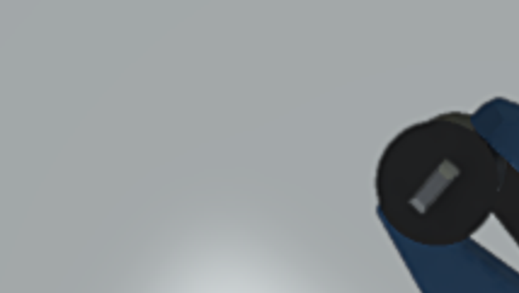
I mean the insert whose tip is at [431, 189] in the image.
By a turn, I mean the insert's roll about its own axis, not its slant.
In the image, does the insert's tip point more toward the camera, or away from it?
Toward
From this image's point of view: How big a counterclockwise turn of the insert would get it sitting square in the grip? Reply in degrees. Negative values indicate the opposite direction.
-7
